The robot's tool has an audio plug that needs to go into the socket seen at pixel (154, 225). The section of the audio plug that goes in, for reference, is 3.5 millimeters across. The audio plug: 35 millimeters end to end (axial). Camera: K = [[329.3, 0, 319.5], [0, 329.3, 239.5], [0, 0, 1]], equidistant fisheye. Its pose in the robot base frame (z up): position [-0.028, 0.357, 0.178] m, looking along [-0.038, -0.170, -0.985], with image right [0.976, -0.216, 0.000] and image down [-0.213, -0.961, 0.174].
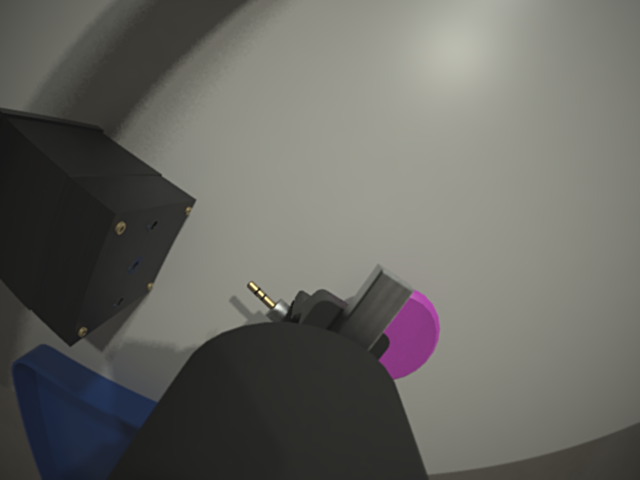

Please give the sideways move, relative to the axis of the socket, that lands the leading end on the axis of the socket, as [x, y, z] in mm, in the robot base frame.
[0.8, 0.8, 9.0]

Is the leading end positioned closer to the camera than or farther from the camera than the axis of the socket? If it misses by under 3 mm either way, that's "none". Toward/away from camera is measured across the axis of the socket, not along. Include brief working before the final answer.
Leading end at [248, 283], socket at [154, 225]
Gap along the axis ≈ 43.8 mm
Pushed straight in, it lands at [163, 224]
Its miss has a component of 7.0 px farther from the camera
Scale that way ≈ 0.79 px/mm
Offset = 7.0 / 0.79 = 8.9 mm
Final answer: farther

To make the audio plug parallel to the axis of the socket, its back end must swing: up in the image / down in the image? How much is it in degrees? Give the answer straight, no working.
up, 12°

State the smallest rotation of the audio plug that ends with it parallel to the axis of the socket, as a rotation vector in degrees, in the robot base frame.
[3, 3, 11]

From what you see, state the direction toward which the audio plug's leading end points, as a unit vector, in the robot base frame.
[-0.54, 0.84, -0.07]

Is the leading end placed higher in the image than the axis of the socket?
yes

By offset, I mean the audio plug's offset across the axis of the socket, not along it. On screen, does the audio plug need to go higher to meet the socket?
No

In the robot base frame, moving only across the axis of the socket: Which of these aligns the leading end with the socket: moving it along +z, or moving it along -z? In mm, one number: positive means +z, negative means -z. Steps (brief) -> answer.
Move down in the image ≈ 2.3 mm, along [-0.67, -0.64, 0.37]
Move farther from the camera ≈ -8.8 mm, along [-0.27, -0.26, -0.93]
z: 2.3 × 0.37 + -8.8 × -0.93 = 9.0 mm
Final answer: 9.0
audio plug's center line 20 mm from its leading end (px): [284, 316]
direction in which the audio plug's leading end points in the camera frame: [-0.71, -0.70, -0.05]
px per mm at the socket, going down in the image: 2.5
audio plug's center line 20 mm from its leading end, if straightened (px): [290, 309]
